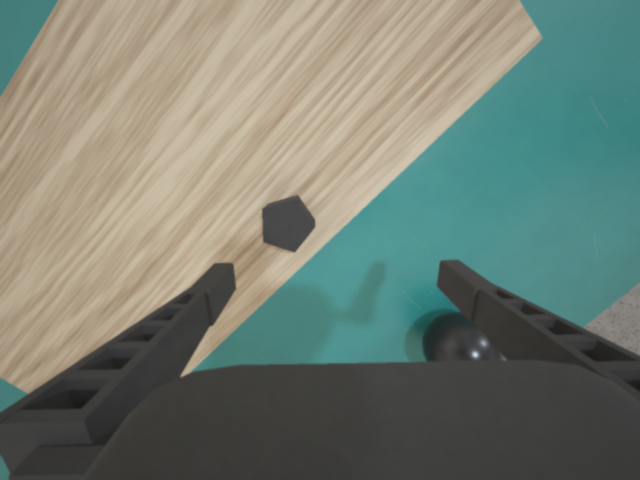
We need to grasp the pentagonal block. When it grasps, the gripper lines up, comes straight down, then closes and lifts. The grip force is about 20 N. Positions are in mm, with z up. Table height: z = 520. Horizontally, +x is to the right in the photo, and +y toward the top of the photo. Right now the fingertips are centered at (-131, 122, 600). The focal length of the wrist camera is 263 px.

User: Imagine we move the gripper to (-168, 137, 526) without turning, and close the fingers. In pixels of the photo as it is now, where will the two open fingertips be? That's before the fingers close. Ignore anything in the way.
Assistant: (215, 218) and (352, 217)

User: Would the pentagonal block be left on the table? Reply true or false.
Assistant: false
